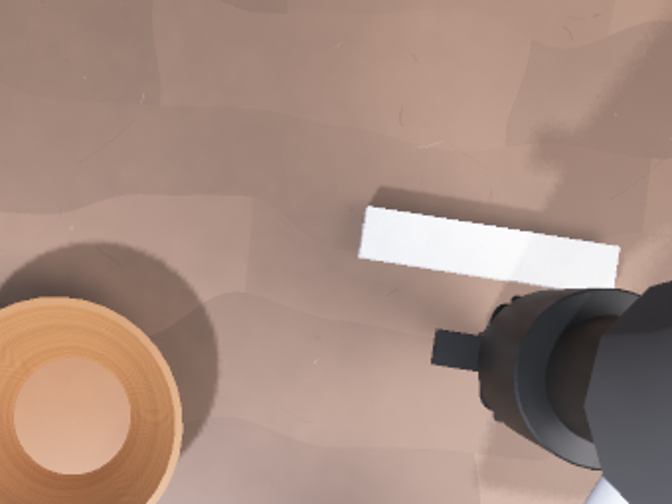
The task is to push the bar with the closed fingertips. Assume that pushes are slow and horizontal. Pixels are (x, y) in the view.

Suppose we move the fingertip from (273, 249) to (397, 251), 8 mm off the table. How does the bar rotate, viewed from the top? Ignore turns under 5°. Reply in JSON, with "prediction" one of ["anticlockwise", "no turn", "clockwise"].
{"prediction": "no turn"}

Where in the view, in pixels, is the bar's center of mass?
(486, 252)

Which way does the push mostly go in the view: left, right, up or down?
right
